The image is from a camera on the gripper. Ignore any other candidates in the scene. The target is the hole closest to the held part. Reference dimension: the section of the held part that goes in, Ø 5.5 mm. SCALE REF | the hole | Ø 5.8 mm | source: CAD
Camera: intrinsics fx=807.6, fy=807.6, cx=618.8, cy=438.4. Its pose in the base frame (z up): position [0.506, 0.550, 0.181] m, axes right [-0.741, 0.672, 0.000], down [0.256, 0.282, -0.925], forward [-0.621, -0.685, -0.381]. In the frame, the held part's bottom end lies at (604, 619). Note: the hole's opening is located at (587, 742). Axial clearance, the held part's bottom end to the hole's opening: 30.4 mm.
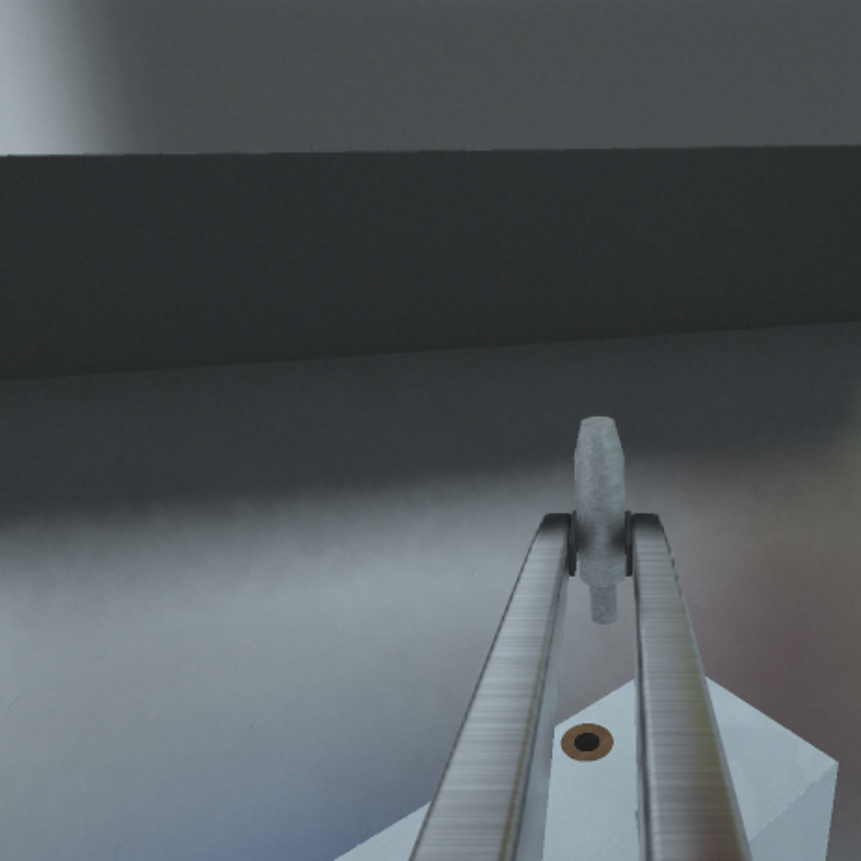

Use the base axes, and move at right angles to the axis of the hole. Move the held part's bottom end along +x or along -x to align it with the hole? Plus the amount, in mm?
+x, 4.4 mm
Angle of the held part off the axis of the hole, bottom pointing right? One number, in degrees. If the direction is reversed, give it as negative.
1
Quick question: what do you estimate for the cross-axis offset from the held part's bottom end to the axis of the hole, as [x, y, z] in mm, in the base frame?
[4.4, -1.0, 0.0]
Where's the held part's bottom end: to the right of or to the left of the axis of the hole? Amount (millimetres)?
right, 4.0 mm
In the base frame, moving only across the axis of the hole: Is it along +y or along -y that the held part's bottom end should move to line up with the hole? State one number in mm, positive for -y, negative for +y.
1.0
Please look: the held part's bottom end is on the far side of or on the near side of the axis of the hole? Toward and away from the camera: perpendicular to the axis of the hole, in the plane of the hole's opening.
far side
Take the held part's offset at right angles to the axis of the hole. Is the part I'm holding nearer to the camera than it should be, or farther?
It's farther than it should be.
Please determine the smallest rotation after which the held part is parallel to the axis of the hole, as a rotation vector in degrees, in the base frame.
[-1, -1, 0]
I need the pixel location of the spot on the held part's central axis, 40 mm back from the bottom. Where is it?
(598, 442)
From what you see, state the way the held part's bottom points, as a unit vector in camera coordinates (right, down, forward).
[0.02, 0.92, 0.38]
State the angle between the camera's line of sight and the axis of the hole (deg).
47°
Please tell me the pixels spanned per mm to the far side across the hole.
3.3
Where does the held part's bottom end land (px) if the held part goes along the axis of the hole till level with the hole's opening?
(605, 734)
